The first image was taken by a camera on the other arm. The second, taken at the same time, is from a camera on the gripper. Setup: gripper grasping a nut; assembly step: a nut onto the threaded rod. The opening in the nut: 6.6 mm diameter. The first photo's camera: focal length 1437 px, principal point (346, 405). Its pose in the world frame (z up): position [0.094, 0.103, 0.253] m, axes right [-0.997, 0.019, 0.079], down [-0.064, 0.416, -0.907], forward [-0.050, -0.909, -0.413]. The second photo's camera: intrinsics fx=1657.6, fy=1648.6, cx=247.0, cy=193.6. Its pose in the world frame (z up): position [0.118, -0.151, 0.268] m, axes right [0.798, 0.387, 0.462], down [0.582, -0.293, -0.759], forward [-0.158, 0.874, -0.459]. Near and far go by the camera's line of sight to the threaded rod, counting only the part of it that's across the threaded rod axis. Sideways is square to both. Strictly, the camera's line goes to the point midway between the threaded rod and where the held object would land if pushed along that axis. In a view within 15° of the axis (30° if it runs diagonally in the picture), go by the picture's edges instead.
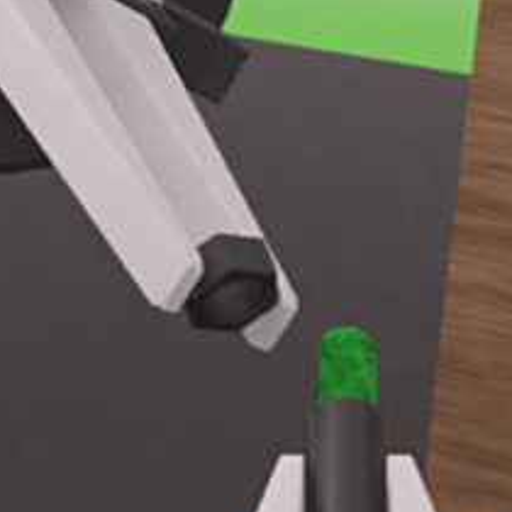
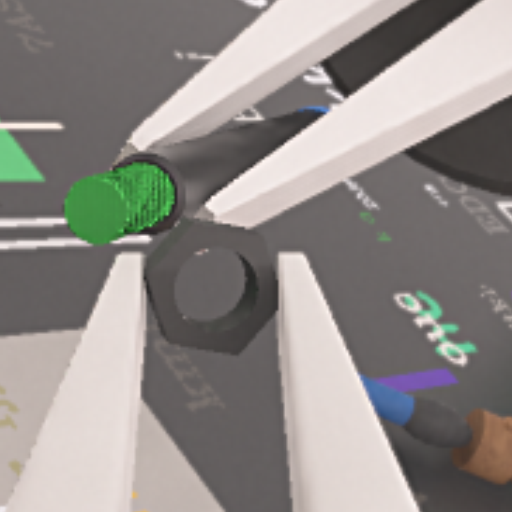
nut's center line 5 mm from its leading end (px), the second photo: (216, 289)
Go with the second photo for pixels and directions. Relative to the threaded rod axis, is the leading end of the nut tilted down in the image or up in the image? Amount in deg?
up, 10 deg
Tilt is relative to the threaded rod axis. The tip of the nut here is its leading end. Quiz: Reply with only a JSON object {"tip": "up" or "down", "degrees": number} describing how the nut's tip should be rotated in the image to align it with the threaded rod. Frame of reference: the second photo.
{"tip": "down", "degrees": 10}
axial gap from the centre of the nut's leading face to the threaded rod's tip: 4.0 mm
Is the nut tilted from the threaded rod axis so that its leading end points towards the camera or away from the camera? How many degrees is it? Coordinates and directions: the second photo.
away, 25 deg
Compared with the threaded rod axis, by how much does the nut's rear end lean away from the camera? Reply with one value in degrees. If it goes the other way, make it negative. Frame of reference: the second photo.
-25
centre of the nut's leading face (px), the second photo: (205, 280)
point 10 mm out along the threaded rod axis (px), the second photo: (49, 226)
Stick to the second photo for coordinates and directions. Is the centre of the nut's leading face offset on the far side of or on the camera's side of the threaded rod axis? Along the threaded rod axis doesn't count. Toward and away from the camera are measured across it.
camera's side
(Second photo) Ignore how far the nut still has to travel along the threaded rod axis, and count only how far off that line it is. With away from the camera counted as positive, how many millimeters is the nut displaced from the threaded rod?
-8.0 mm
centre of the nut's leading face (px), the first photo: (235, 302)
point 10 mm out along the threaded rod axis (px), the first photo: (346, 295)
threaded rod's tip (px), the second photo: (94, 211)
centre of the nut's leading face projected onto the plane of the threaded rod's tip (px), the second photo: (219, 272)
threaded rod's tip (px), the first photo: (346, 349)
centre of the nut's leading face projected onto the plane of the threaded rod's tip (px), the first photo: (233, 324)
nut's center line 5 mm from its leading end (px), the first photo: (221, 267)
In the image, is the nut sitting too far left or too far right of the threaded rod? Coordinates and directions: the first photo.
Left
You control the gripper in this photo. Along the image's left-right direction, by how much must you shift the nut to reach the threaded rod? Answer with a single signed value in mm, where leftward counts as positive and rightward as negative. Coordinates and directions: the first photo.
-11.7 mm
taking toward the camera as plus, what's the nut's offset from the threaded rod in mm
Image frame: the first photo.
+2.3 mm
